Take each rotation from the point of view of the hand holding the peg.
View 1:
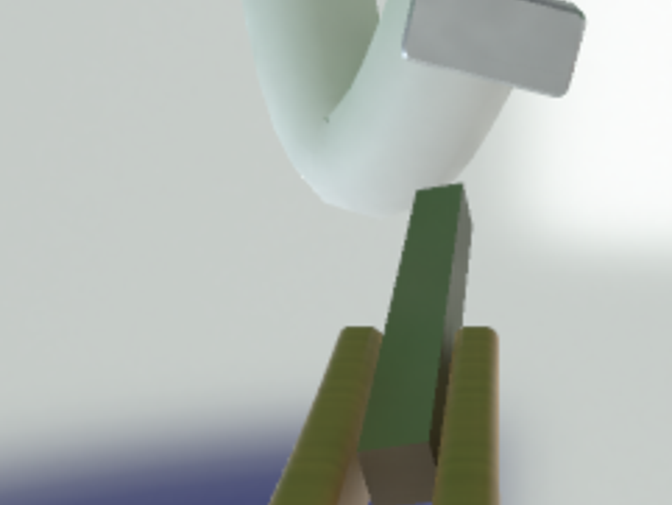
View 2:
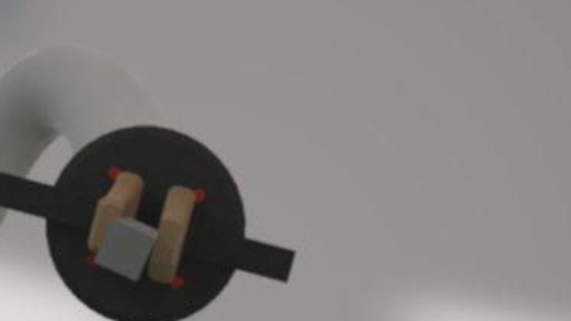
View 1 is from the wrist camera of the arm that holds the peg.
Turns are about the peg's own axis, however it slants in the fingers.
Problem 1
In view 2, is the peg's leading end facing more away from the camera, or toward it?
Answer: toward
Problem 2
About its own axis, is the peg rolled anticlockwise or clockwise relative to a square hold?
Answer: anticlockwise
